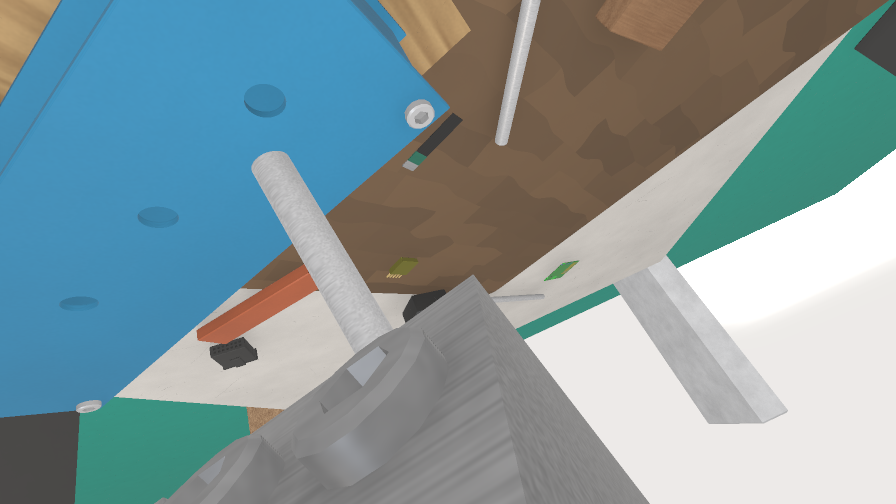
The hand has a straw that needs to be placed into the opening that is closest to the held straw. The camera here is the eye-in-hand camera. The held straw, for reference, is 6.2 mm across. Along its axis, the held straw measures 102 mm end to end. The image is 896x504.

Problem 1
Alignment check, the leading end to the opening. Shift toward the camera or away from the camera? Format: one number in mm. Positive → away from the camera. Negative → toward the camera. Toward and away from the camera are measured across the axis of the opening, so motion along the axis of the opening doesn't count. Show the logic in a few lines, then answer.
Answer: Leading end at [271, 164], opening at [265, 101]
Gap along the axis ≈ 13.6 mm
Pushed straight in, it lands at [258, 111]
Its miss has a component of 9.4 px away from the camera
Scale that way ≈ 4.97 px/mm
Offset = 9.4 / 4.97 = 1.9 mm
=> -1.9

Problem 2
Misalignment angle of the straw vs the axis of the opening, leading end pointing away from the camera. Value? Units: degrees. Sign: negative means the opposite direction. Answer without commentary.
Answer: -8

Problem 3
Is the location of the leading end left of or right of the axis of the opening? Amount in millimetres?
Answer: Left, 1.6 mm
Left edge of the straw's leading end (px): [251, 170]
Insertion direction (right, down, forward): [-0.38, -0.81, 0.45]
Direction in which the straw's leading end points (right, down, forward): [-0.55, -0.80, 0.24]
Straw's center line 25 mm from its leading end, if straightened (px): [302, 296]
